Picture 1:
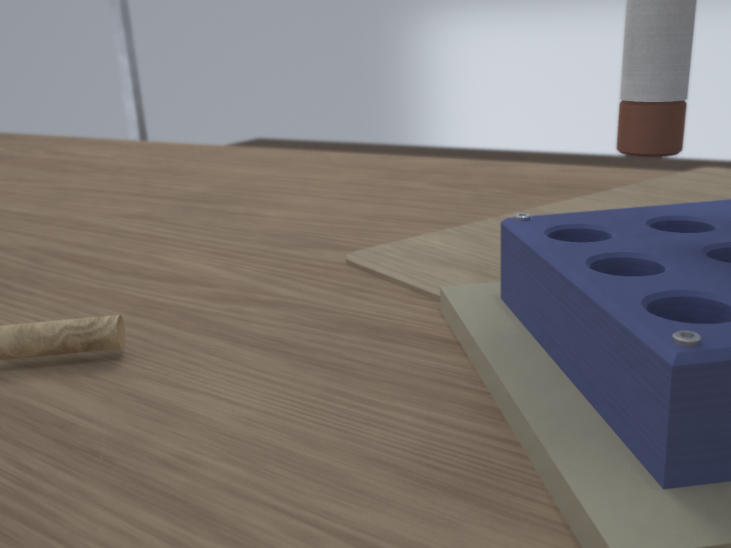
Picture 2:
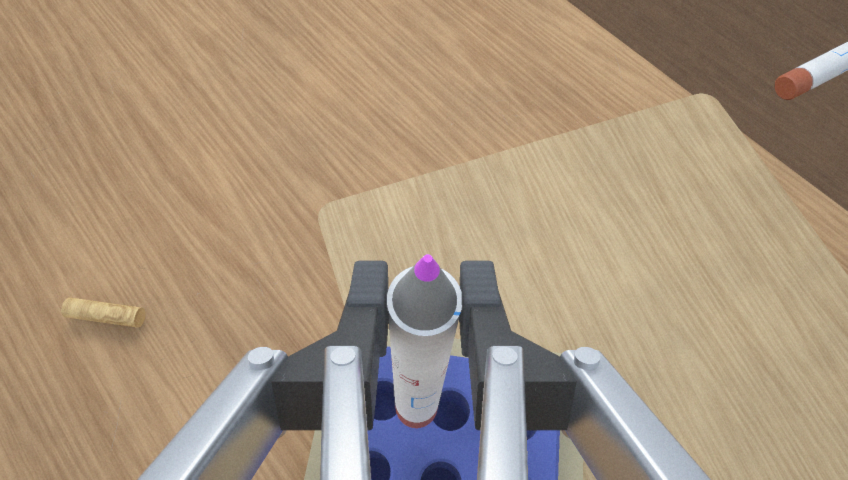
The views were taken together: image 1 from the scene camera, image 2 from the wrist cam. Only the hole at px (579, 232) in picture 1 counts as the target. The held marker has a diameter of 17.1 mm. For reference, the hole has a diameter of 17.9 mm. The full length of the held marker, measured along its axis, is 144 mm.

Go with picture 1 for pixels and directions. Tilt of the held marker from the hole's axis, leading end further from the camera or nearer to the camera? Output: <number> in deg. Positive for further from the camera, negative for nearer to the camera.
-1
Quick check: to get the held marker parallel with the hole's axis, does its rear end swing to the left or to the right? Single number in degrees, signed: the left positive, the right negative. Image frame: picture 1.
1
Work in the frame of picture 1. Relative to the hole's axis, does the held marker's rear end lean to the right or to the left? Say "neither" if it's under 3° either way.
neither
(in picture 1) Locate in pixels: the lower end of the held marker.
(648, 152)
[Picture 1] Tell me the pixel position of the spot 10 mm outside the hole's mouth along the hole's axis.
(580, 198)
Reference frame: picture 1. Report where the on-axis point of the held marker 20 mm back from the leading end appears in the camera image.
(654, 77)
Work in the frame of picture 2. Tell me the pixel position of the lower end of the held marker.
(416, 407)
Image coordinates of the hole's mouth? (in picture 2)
(382, 399)
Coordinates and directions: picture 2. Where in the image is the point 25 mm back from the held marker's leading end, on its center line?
(417, 394)
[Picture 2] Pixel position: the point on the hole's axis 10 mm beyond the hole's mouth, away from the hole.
(380, 395)
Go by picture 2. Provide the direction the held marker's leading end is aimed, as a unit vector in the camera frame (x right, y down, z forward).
[-0.03, 0.45, 0.89]
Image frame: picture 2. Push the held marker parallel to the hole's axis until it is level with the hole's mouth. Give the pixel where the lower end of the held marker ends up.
(416, 417)
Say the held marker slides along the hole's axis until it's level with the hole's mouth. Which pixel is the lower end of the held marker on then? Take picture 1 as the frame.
(644, 232)
